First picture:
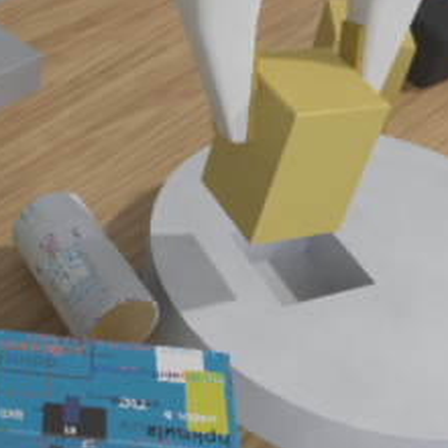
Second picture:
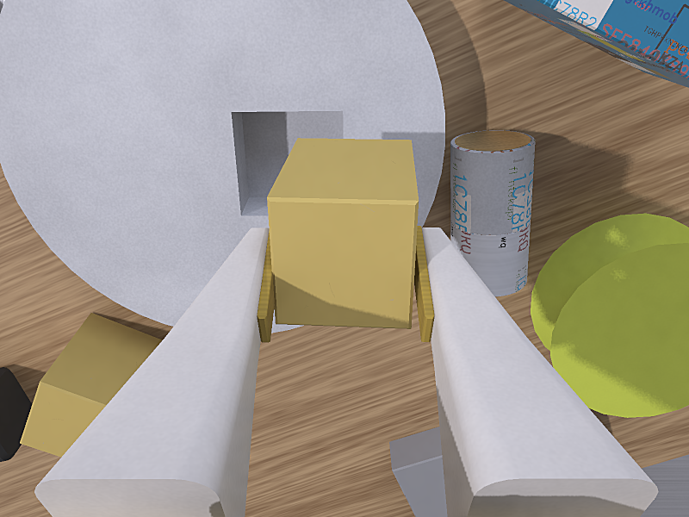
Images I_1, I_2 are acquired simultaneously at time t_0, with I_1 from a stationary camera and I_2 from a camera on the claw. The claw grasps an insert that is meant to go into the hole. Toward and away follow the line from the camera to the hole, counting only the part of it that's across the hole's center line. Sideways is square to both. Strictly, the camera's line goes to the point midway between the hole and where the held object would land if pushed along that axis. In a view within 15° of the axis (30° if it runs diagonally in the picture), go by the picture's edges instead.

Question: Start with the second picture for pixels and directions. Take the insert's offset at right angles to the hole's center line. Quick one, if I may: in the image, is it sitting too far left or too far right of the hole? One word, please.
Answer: right
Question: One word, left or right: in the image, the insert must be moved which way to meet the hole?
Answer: left
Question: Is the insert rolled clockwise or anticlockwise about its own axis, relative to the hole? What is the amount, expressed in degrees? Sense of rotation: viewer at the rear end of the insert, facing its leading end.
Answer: clockwise, 0.5°
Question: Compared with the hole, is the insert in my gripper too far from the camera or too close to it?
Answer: It's too close to the camera.
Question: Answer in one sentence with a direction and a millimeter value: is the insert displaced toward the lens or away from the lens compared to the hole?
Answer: It is displaced 3.6 mm toward the lens.
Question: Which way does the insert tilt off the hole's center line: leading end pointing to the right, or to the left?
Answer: right
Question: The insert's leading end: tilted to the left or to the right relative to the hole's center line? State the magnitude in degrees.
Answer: right, 3.7°
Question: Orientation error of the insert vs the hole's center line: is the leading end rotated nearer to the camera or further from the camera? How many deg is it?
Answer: nearer, 1.4°
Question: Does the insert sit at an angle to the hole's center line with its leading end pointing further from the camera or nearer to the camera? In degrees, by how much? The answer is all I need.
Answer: nearer, 1.4°
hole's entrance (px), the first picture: (300, 258)
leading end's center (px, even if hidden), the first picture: (267, 206)
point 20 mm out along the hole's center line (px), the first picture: (317, 210)
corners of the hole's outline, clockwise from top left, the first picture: (228, 233), (316, 213), (376, 283), (282, 306)
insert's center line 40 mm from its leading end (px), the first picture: (309, 90)
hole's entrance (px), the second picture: (289, 165)
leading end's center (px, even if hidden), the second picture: (354, 191)
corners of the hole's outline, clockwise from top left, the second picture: (231, 112), (342, 110), (344, 215), (241, 215)
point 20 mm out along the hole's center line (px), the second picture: (283, 186)
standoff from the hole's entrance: 26.8 mm
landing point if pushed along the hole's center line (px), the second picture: (352, 162)
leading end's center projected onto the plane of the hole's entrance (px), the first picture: (247, 272)
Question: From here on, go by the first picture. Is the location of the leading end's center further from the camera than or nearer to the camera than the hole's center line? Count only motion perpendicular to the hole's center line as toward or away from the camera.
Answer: nearer
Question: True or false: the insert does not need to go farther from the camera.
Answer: False
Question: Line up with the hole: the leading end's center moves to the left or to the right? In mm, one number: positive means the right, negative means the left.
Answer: 13.9
